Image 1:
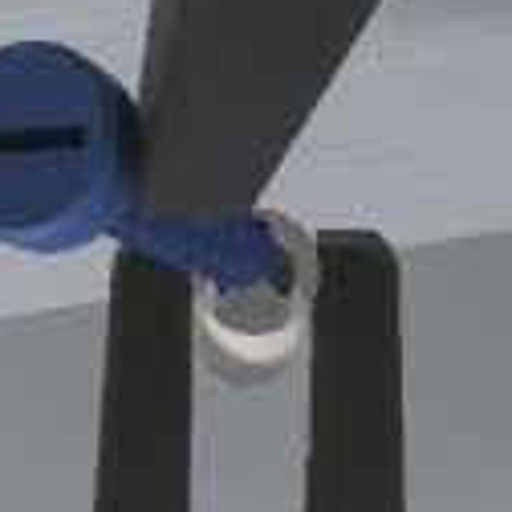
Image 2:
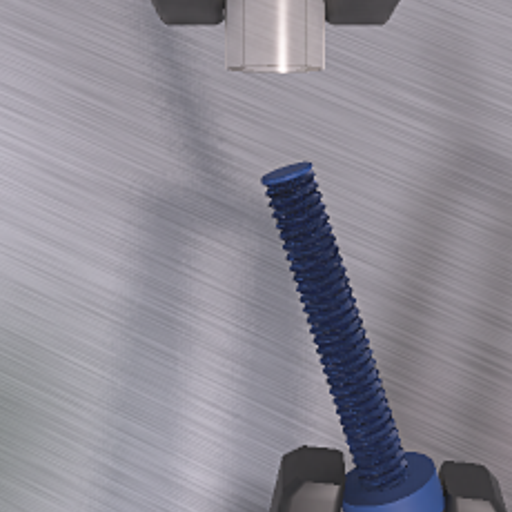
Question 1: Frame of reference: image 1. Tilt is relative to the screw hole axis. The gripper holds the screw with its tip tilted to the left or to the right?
The tip is tilted to the right.

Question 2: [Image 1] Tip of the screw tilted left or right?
Right

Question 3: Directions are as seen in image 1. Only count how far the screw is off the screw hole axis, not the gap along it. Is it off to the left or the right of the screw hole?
left
